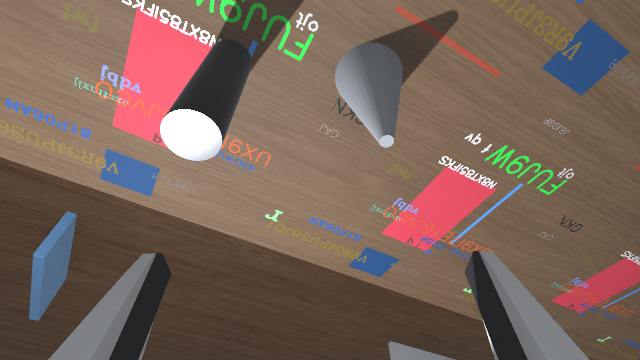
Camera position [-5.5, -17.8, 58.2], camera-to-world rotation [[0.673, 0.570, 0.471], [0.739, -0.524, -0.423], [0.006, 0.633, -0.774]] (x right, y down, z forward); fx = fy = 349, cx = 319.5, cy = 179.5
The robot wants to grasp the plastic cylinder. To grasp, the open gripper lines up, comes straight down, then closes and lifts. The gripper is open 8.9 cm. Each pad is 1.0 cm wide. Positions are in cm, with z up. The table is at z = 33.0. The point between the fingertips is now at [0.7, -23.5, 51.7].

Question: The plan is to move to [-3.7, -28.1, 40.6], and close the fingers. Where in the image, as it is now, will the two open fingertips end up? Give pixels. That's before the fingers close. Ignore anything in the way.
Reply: [116, 93] and [281, 92]

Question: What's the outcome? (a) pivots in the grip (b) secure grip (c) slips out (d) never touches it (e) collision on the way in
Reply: b

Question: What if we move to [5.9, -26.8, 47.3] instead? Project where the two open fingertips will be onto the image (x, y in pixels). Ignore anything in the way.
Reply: [251, 267] and [427, 266]

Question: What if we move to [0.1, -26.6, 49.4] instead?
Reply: [126, 240] and [363, 239]

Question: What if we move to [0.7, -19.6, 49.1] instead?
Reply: [265, 139] and [554, 138]

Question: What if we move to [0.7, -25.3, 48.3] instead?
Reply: [169, 213] and [396, 212]

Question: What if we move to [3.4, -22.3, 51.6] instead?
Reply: [262, 282] and [539, 280]

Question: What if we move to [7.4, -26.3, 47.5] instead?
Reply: [278, 278] and [452, 277]
